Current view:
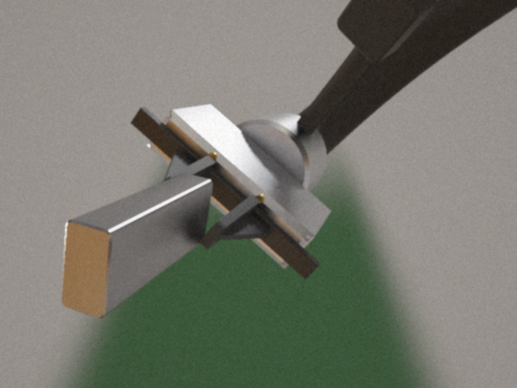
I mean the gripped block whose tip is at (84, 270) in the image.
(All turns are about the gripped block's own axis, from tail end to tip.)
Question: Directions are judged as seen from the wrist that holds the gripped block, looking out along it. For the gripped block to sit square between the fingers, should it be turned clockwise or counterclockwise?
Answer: Counterclockwise

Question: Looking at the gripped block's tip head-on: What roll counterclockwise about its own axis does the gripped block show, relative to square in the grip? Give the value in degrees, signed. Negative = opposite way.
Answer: 28

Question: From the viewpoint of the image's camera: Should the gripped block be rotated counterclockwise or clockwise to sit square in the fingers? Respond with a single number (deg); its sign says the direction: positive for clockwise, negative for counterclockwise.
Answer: 28
